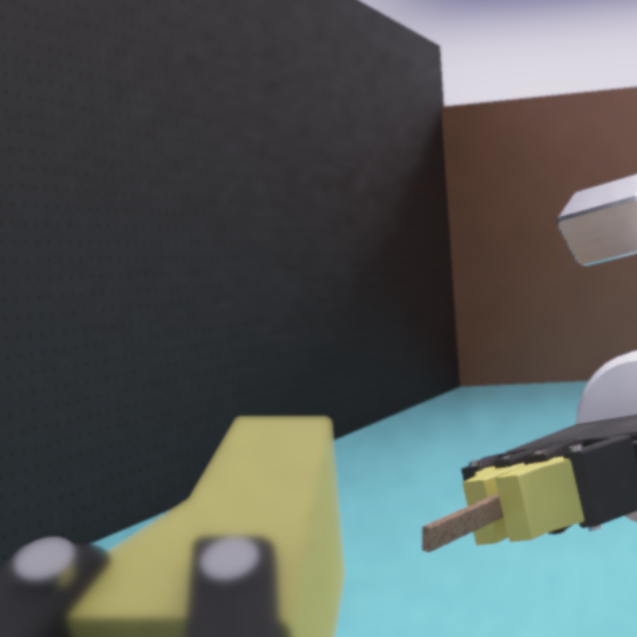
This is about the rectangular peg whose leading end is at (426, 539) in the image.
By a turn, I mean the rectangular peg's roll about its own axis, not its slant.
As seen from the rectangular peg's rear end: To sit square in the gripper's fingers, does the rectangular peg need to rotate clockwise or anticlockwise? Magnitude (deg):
15 degrees clockwise

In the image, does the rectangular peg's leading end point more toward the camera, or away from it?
toward

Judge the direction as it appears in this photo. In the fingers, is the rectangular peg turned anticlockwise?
no
